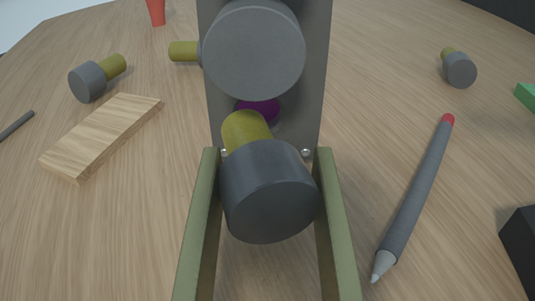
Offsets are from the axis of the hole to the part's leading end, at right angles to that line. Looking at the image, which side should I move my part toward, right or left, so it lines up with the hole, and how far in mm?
Right, 6.2 mm
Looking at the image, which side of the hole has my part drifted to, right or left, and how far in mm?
Left, 6.2 mm
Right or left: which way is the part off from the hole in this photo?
It's off to the left.
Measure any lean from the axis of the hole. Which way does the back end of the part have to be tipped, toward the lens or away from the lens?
Away from the lens
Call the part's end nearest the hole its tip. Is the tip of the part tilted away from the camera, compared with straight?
Yes
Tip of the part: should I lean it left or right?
Right.
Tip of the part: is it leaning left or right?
Left.
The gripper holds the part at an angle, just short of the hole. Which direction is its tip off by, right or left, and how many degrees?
Left, 15 degrees
